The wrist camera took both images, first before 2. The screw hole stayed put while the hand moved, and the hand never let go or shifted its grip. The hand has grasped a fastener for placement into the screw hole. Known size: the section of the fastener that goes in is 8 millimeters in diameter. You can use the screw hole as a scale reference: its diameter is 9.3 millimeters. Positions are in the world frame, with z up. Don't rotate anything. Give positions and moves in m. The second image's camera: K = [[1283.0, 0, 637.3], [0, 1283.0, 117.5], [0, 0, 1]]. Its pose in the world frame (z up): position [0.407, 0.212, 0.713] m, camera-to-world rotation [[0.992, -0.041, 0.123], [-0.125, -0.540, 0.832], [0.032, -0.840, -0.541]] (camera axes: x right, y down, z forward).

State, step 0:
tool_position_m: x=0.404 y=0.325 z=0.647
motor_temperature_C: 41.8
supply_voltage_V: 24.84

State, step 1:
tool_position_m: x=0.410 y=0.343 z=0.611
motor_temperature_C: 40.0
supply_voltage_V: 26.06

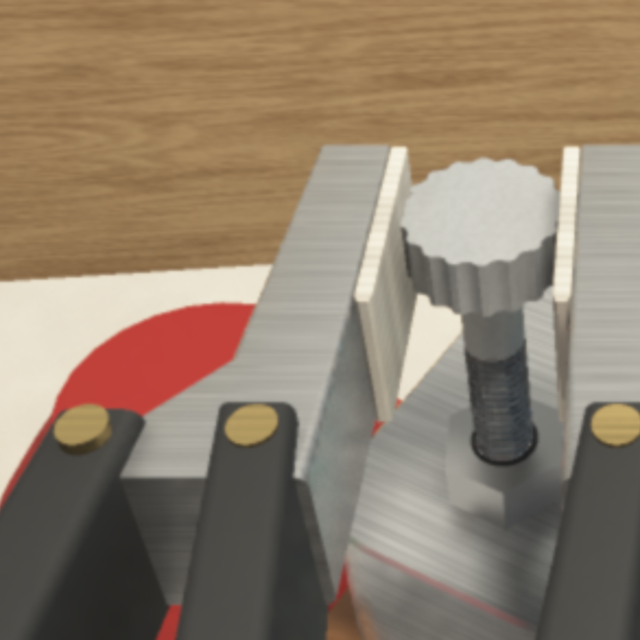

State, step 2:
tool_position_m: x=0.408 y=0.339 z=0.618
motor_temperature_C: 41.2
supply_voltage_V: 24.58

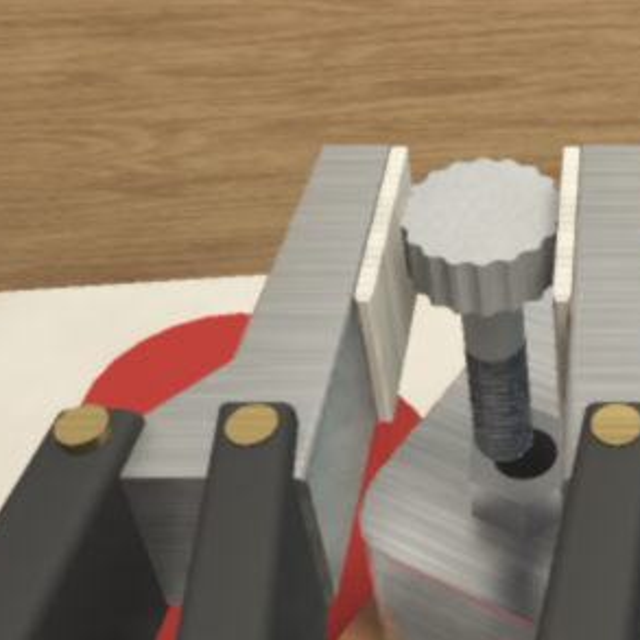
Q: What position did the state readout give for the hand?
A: x=0.408 y=0.339 z=0.618
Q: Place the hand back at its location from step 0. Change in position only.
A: x=-0.004 y=-0.014 z=0.029
